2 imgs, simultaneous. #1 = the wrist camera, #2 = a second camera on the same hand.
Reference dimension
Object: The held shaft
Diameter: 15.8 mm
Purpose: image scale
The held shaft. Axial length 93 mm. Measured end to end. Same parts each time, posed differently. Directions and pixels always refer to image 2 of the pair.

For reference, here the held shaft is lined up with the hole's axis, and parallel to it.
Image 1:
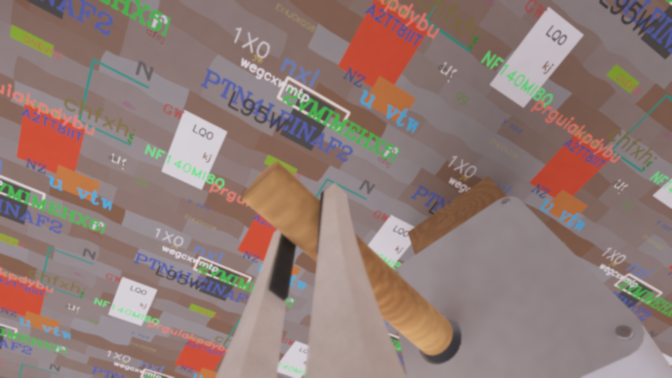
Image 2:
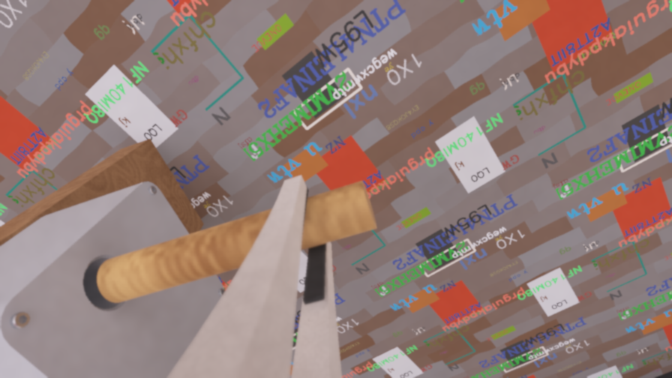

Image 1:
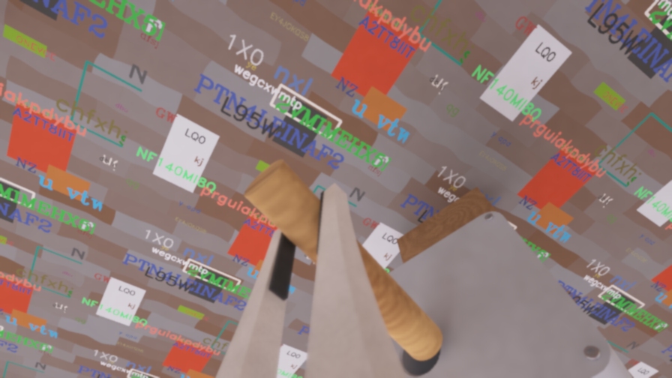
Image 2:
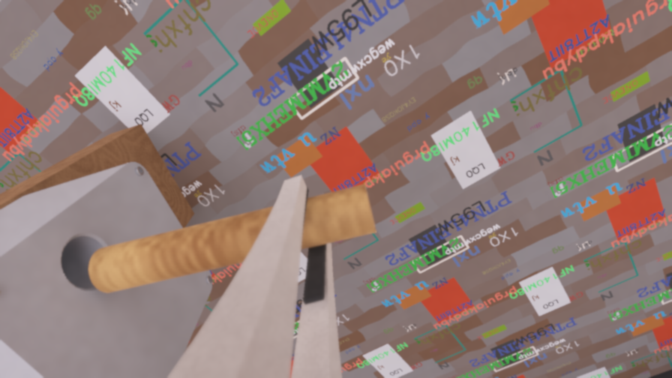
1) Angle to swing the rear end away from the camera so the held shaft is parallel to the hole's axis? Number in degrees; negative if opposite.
-1.1
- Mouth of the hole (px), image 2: (88, 261)

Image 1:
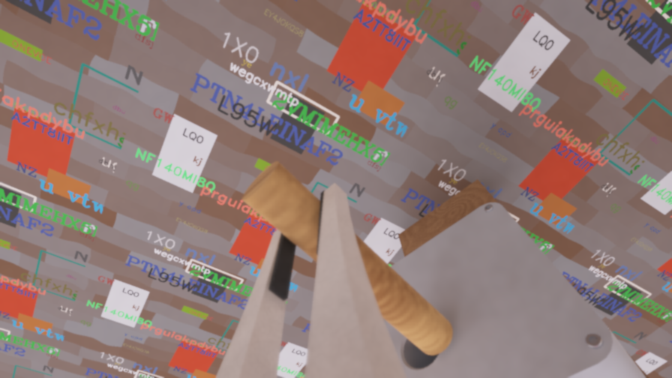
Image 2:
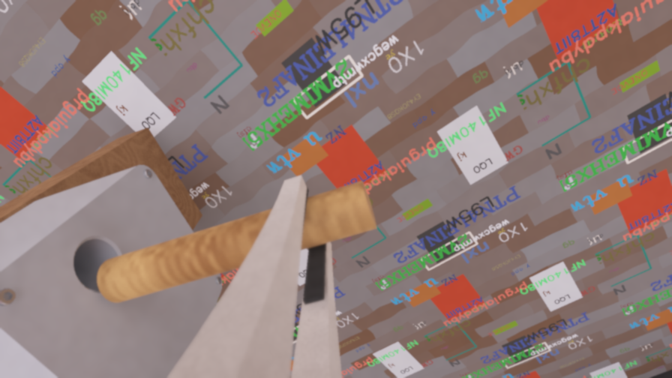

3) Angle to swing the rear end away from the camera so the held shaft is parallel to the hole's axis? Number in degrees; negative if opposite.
-0.2
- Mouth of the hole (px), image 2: (100, 263)

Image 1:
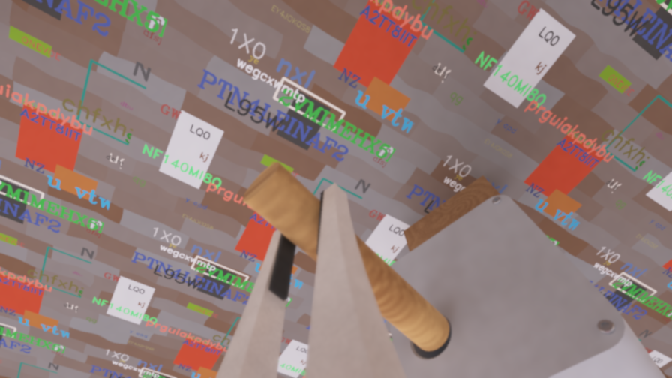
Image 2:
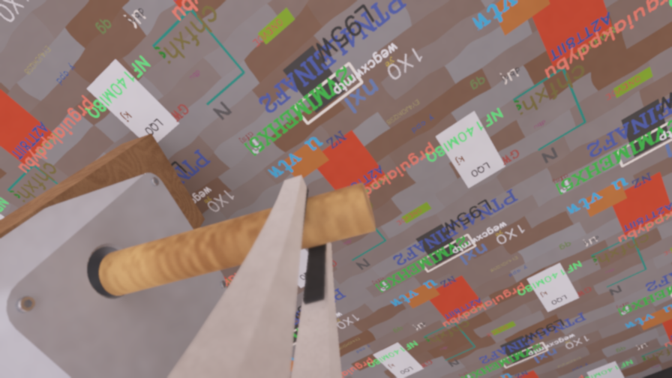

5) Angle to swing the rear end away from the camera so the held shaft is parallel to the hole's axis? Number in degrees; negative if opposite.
+1.4
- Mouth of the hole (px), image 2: (112, 270)

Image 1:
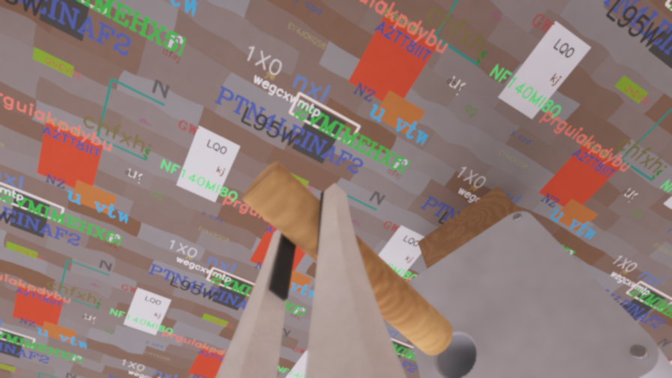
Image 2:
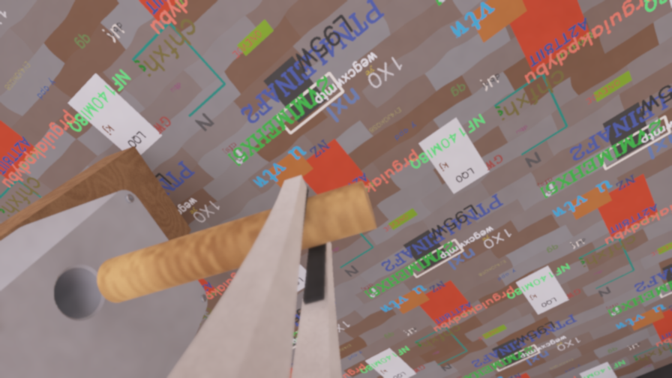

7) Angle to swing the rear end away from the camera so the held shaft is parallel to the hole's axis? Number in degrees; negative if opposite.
+0.3
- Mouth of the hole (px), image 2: (81, 291)
